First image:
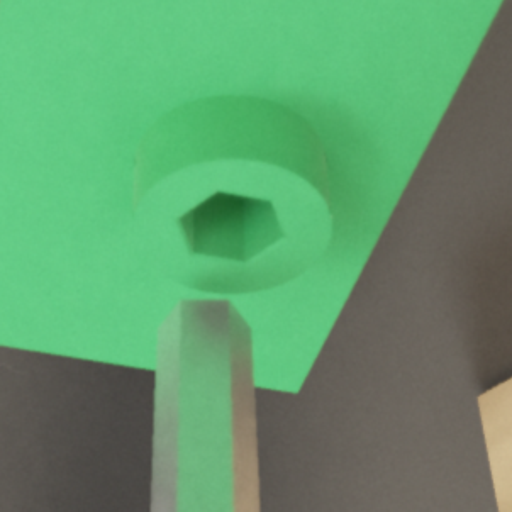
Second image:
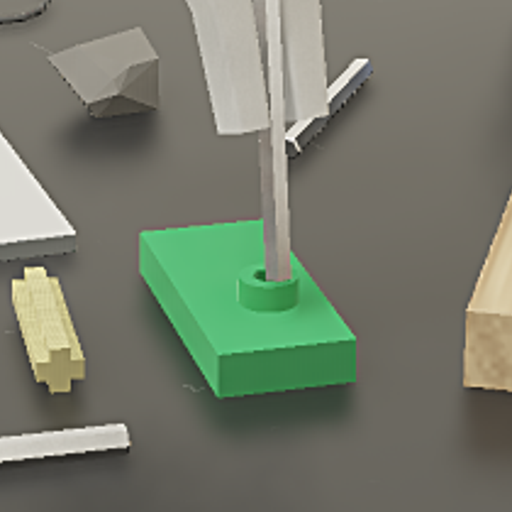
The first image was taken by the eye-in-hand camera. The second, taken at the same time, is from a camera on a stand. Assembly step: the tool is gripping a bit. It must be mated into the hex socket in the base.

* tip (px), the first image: (204, 324)
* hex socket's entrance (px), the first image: (231, 229)
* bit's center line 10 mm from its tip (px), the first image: (205, 442)
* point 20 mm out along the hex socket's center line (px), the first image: (237, 503)
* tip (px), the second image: (278, 278)
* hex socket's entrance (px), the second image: (268, 275)
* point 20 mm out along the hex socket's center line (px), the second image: (269, 190)
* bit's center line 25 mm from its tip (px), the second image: (273, 168)
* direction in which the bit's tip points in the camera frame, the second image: [0.05, 0.93, 0.36]
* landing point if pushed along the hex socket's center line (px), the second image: (278, 288)
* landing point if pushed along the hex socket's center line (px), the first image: (204, 298)
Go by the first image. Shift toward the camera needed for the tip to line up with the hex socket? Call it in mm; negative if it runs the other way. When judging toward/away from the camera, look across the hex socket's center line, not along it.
7
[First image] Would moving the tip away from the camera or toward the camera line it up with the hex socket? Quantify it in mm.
7 mm toward
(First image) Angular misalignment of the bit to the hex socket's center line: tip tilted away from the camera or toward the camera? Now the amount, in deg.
6° away
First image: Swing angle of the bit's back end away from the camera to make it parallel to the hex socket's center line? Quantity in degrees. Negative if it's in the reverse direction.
6
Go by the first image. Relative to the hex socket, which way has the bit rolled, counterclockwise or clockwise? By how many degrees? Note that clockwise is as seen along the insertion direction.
15° counterclockwise
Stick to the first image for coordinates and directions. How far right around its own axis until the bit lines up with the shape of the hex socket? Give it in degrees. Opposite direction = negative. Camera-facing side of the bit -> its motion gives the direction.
15
